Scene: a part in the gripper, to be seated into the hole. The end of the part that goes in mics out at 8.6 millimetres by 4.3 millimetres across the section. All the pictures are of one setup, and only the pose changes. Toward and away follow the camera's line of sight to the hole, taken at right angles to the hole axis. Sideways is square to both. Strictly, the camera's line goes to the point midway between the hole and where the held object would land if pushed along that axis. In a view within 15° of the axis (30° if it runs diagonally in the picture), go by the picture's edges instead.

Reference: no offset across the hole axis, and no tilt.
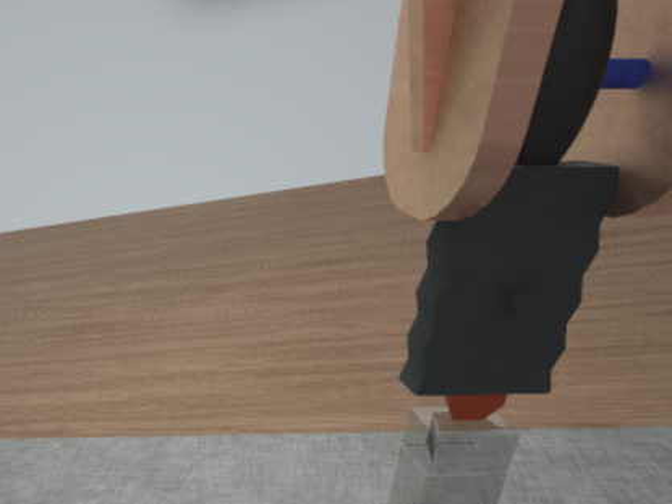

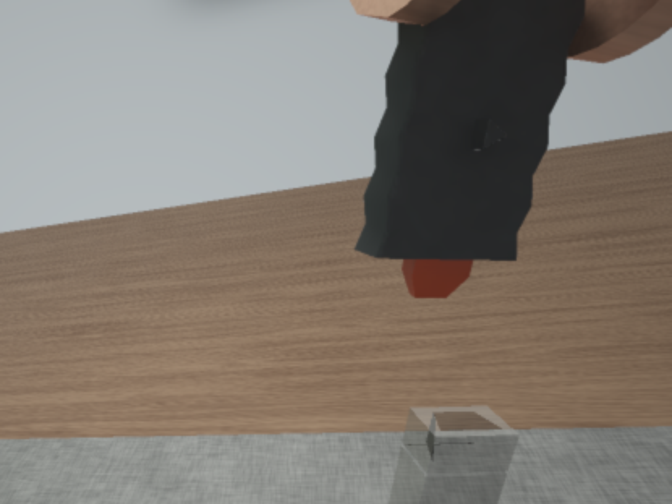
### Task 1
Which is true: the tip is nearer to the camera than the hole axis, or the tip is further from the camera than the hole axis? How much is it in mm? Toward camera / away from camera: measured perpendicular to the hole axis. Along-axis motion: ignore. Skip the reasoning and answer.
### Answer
nearer, 8 mm
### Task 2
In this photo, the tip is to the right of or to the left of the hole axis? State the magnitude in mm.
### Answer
left, 9 mm
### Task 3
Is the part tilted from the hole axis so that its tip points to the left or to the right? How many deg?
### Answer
0 degrees
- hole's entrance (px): [462, 420]
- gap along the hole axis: 22 mm

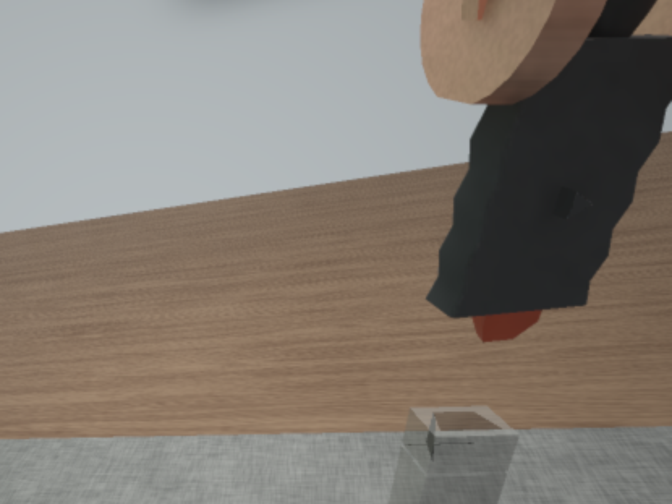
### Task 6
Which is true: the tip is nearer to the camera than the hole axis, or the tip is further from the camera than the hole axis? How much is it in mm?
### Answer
nearer, 1 mm
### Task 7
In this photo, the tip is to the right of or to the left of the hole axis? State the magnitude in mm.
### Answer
right, 1 mm
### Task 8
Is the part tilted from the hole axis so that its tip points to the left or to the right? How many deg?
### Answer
left, 3 degrees
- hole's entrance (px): [462, 420]
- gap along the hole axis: 15 mm

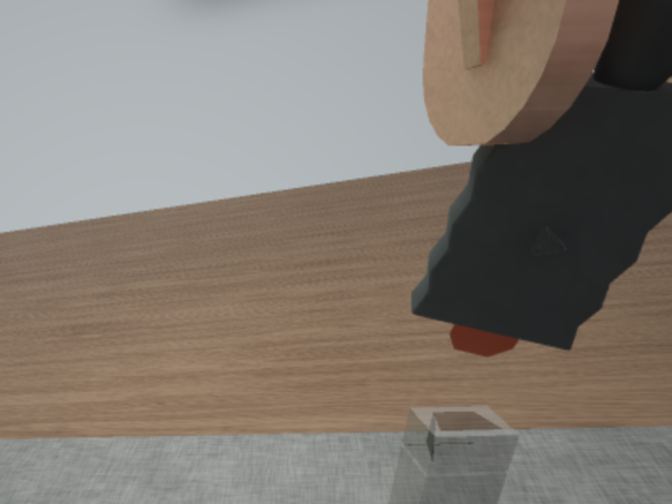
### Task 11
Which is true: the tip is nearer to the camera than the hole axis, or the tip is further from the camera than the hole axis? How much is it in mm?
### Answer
further, 1 mm
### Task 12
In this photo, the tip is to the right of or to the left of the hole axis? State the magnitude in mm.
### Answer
left, 2 mm
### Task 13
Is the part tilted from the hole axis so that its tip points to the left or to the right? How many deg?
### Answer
left, 12 degrees
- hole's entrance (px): [462, 420]
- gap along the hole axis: 12 mm

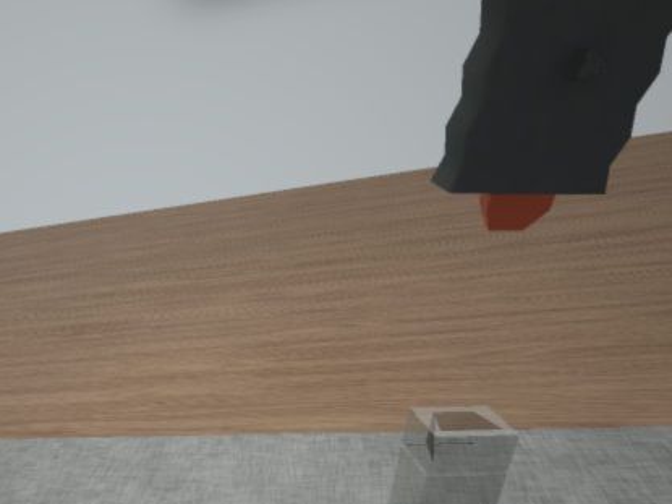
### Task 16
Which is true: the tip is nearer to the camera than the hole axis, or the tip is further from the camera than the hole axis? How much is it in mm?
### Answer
further, 2 mm
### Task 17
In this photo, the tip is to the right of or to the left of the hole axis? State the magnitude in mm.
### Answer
left, 2 mm
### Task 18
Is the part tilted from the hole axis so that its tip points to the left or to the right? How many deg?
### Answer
left, 5 degrees
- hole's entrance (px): [462, 420]
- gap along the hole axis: 30 mm

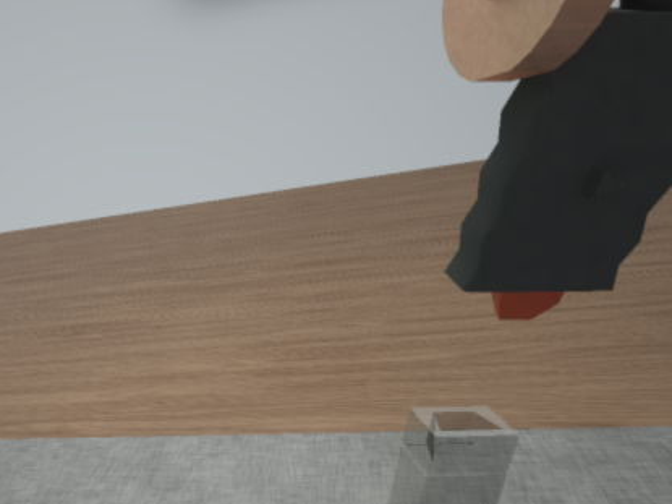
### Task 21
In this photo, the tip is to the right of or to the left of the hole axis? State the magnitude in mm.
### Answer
right, 2 mm
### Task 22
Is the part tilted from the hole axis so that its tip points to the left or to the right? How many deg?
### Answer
left, 7 degrees
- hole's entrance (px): [462, 420]
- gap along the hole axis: 18 mm

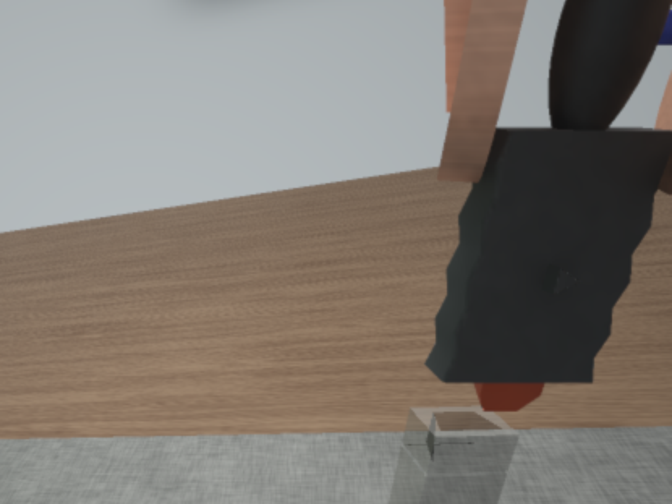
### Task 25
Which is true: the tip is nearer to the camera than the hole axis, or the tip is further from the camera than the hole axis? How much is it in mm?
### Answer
nearer, 3 mm
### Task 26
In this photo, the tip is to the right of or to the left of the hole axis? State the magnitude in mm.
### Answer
right, 4 mm
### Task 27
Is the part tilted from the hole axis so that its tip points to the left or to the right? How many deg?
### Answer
0 degrees
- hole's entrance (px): [462, 420]
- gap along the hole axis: 5 mm
